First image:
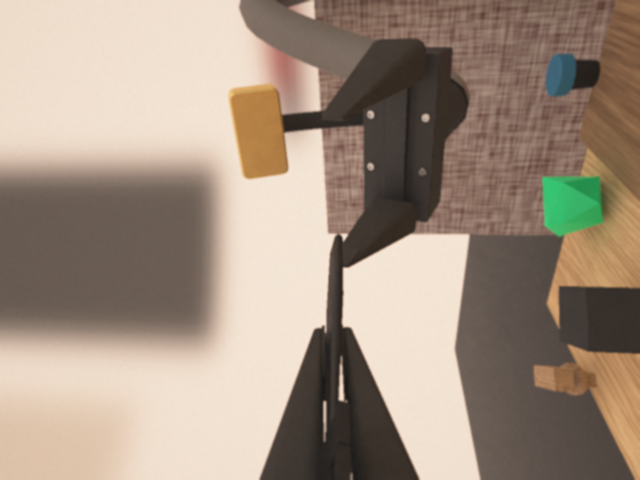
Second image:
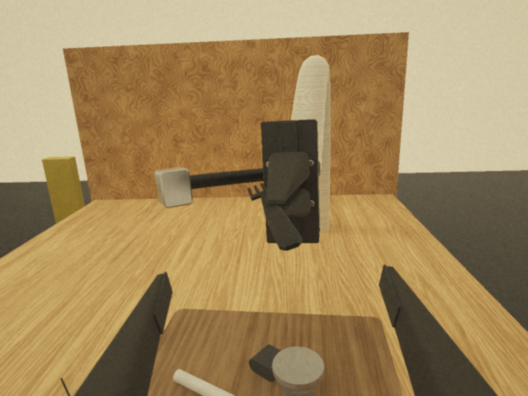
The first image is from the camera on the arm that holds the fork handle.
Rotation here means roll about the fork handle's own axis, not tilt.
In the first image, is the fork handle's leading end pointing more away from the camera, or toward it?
away

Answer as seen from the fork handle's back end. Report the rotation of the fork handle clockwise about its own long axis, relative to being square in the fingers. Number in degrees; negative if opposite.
17

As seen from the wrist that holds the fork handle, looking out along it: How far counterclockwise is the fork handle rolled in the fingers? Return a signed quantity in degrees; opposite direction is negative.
-17
